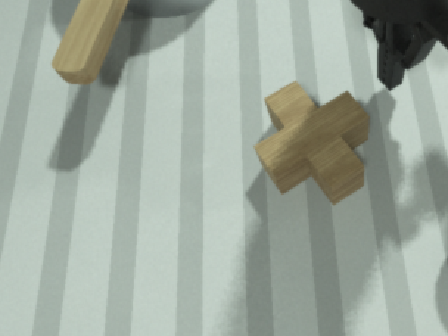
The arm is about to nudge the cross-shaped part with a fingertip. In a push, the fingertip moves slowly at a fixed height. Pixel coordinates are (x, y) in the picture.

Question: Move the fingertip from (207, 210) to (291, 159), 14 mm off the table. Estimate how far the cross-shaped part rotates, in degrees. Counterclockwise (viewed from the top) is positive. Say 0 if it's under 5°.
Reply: 0
